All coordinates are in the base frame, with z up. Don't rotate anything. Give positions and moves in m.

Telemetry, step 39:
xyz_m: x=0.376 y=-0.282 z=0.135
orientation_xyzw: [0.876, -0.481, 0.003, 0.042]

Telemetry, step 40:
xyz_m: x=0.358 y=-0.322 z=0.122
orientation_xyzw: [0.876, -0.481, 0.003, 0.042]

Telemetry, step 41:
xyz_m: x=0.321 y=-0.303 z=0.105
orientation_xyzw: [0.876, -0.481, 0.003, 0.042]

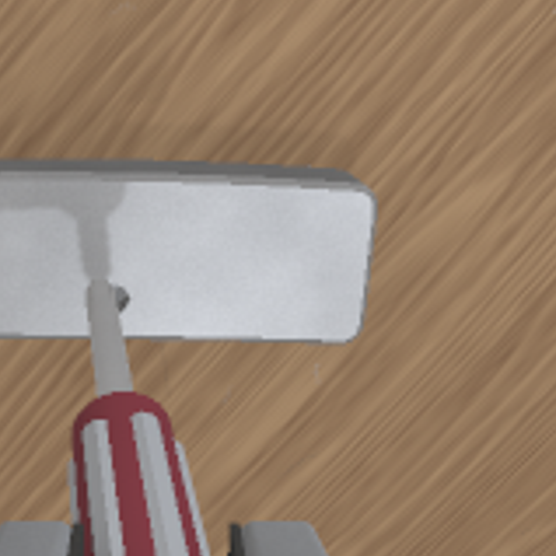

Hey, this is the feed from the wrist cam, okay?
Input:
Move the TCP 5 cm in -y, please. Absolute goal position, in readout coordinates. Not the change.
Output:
x=0.321 y=-0.353 z=0.105

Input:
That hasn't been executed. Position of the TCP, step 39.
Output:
x=0.376 y=-0.282 z=0.135

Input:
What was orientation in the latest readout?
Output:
[0.876, -0.481, 0.003, 0.042]

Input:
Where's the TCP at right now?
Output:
x=0.321 y=-0.303 z=0.105
